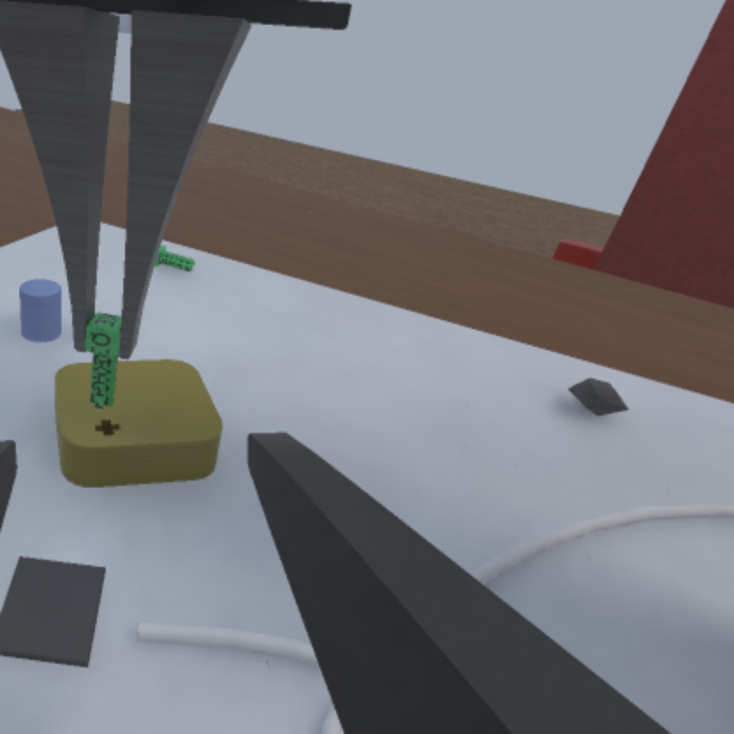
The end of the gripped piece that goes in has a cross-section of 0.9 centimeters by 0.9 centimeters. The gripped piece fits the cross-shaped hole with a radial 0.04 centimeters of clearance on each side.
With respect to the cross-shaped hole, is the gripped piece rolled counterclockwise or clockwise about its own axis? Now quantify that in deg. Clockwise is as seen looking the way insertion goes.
Can't tell exactly from this view: probably between 49° clockwise and 19° clockwise. A closer look or another angle would help.
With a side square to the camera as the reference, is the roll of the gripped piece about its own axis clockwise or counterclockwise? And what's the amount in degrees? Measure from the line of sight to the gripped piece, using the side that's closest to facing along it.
Can't tell exactly from this view: somewhere between 39° clockwise and 9° clockwise. I'd look again from closer, or from another side.
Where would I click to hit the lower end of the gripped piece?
(101, 403)
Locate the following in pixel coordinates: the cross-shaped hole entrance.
(107, 427)
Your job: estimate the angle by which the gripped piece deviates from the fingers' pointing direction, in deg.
3°
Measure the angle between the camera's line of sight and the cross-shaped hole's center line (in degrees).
52°
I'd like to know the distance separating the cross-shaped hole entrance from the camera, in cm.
24.8 cm
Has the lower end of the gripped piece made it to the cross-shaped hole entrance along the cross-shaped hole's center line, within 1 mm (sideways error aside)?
no
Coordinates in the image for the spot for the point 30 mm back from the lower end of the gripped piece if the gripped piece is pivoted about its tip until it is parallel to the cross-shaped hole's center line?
(104, 336)
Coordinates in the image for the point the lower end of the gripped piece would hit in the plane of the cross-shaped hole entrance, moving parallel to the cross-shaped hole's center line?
(100, 426)
